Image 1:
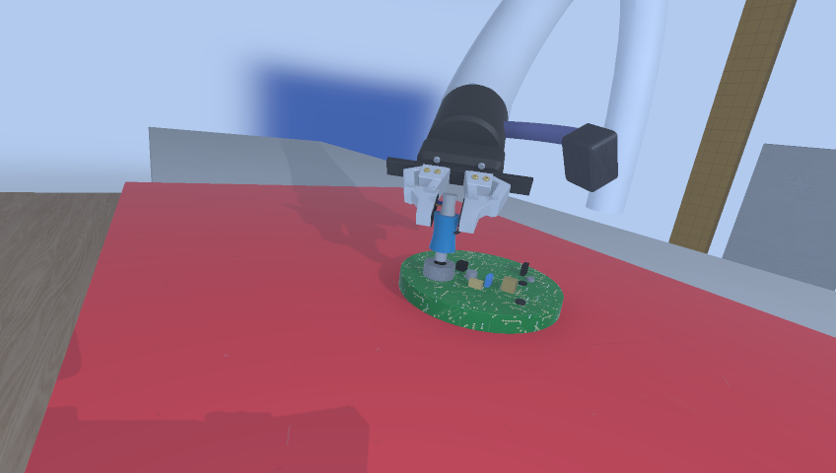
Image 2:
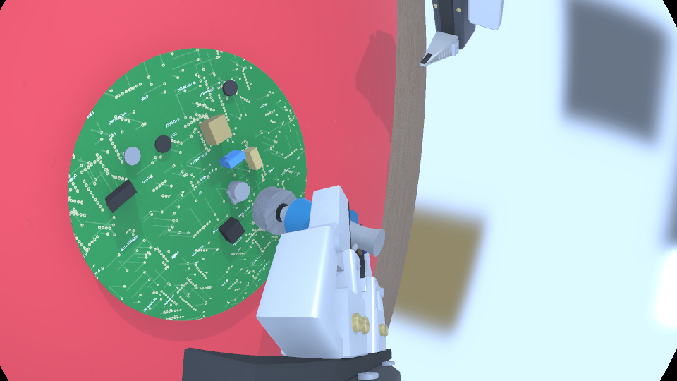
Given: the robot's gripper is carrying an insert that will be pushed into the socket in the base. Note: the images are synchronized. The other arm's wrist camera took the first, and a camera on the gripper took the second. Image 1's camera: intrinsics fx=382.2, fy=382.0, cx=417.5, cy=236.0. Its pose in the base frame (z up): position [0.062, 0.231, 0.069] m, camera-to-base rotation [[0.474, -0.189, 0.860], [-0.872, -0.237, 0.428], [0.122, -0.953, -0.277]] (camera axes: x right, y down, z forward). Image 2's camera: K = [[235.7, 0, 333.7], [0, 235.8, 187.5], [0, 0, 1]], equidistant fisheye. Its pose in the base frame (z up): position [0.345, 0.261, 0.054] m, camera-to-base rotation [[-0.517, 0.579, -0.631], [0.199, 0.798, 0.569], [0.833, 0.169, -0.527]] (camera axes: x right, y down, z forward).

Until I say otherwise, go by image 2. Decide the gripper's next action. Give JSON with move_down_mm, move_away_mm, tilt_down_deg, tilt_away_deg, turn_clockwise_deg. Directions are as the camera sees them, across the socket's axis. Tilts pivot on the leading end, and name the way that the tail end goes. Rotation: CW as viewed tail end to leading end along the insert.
{"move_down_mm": 0.0, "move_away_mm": 0.0, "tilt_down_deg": 0, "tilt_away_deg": 0, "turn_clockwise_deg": 0}
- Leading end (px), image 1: [440, 260]
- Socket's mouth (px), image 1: [440, 262]
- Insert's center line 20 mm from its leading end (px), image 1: [444, 232]
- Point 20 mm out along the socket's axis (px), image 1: [444, 235]
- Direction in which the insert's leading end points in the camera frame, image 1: [-0.12, 0.95, 0.28]
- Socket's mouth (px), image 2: [282, 212]
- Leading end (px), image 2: [285, 213]
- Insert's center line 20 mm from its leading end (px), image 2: [320, 225]
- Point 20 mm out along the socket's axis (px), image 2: [316, 223]
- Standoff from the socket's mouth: 2.0 mm
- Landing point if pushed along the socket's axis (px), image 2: [282, 212]
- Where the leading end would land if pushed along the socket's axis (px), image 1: [440, 262]
